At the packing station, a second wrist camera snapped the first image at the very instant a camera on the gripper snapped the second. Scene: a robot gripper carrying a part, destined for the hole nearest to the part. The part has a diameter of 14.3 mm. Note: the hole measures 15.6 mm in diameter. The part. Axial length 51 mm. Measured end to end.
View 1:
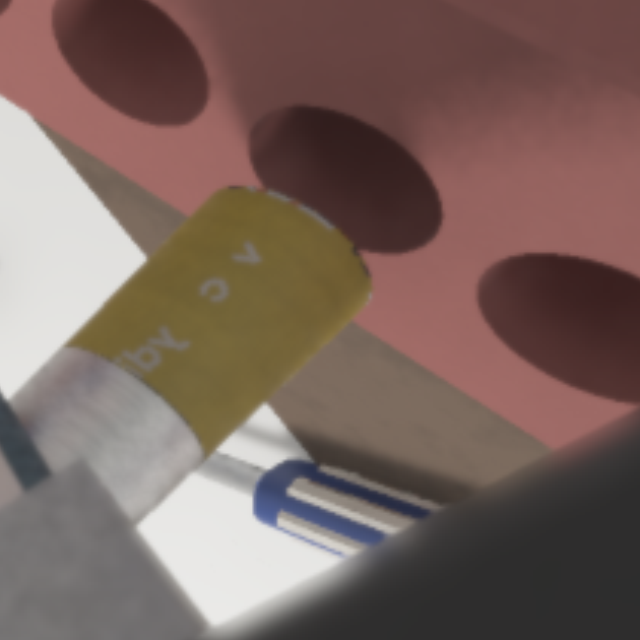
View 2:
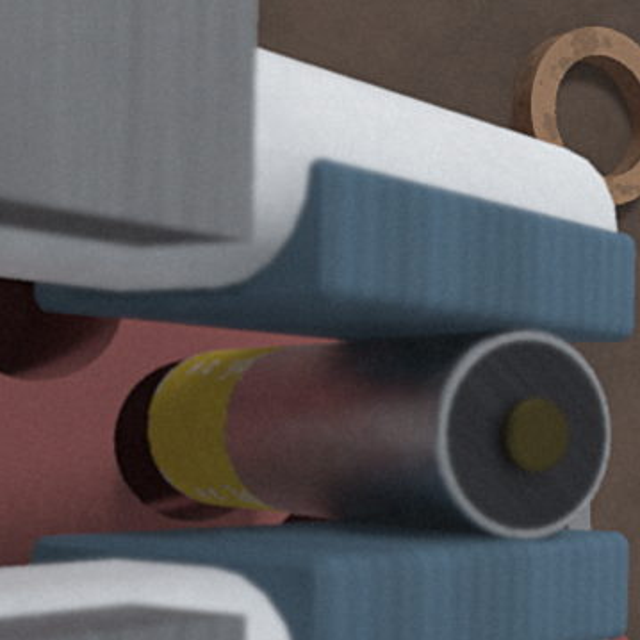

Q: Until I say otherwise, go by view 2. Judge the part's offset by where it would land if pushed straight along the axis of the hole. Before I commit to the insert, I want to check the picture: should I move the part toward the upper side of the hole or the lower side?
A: Move it toward the lower side in the picture.
